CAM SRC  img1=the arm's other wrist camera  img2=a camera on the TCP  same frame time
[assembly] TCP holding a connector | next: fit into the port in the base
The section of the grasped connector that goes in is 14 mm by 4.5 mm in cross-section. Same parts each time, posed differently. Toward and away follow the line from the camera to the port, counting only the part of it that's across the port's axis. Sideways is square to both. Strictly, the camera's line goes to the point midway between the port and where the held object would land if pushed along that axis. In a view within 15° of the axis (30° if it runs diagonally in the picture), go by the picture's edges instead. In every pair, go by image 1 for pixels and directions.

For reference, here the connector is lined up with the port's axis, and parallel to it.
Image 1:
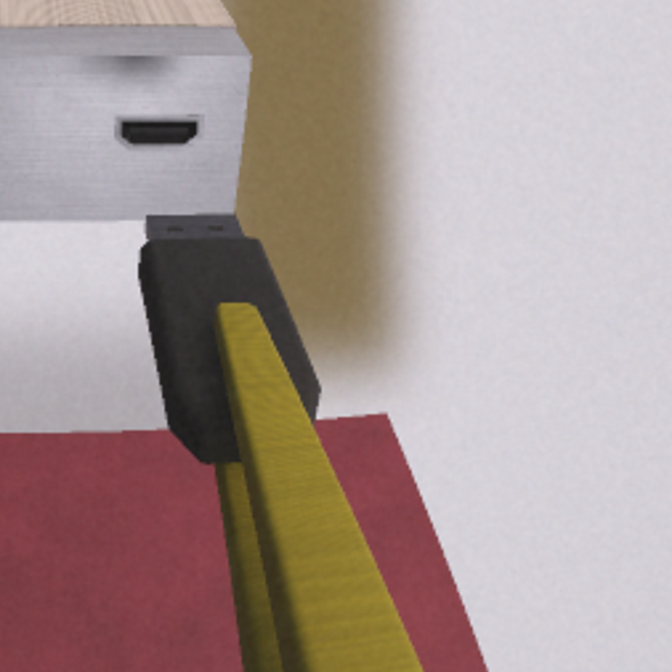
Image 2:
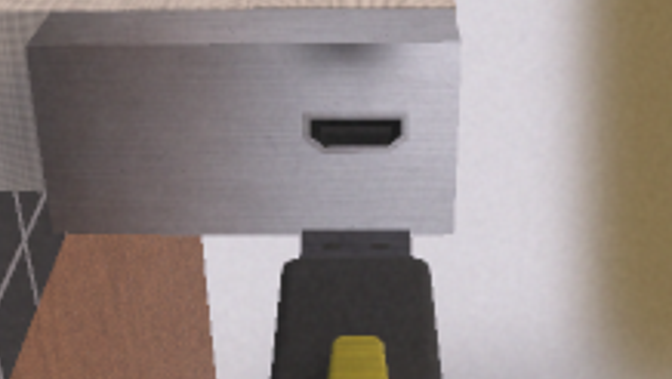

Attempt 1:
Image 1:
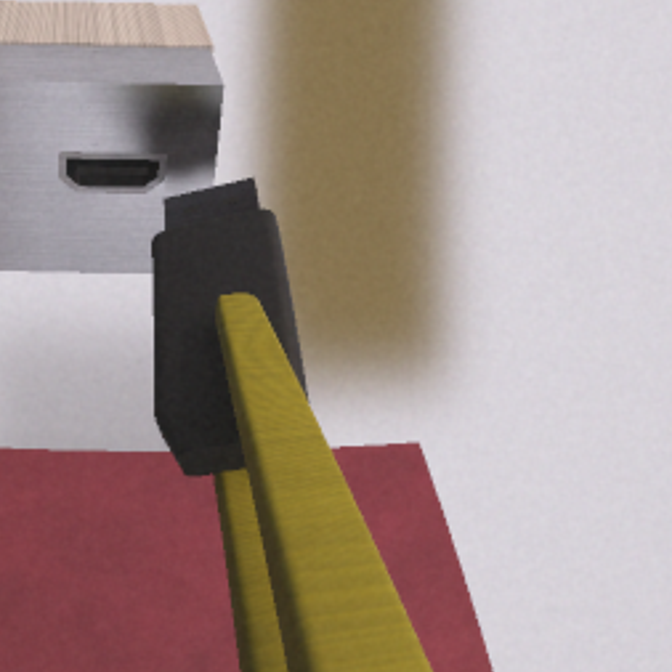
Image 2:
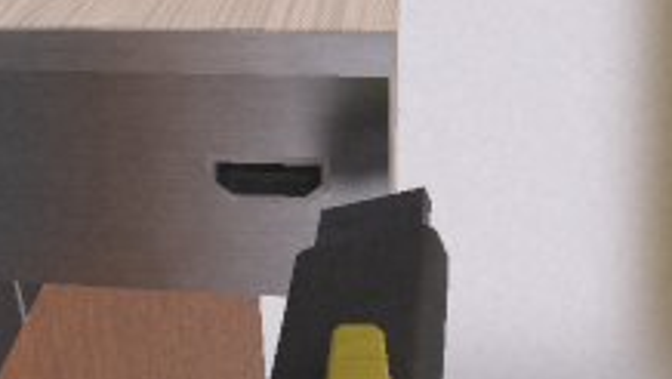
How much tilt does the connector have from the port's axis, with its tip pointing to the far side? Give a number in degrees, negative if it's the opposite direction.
-8
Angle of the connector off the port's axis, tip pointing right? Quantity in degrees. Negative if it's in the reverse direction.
4
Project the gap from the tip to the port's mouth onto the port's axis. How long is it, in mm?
5.8 mm
